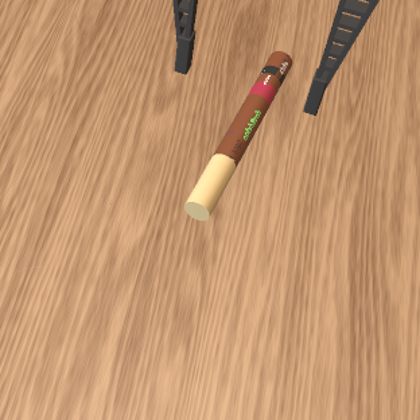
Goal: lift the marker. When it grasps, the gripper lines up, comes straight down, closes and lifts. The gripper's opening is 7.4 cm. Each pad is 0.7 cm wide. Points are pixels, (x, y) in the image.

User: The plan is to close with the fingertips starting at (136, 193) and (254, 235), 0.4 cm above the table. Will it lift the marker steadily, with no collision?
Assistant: Yes
